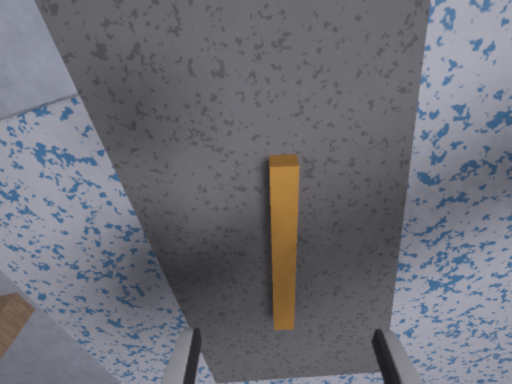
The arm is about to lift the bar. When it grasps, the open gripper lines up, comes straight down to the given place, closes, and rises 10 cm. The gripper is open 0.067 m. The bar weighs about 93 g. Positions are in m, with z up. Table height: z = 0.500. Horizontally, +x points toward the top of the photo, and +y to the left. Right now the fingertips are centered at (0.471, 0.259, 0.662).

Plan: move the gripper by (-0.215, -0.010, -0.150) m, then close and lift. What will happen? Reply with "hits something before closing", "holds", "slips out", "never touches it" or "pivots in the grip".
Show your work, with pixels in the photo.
Open fingertips: (247, 321) and (304, 321)
Their height above the table: 0.012 m
Way in: clear.
The fingers overlap it by 0.009 m from their tips.
Width at the pads: 0.022 m
Once gripped, the pads press on it head-on.
Weight: about 93 g
Center of mass: (283, 256), 0.105 m horizontally from the middle of where it's gripped
The pads can hold that.
Answer: holds

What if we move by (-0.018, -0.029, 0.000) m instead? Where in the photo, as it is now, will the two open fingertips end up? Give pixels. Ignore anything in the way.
(274, 359) and (433, 360)
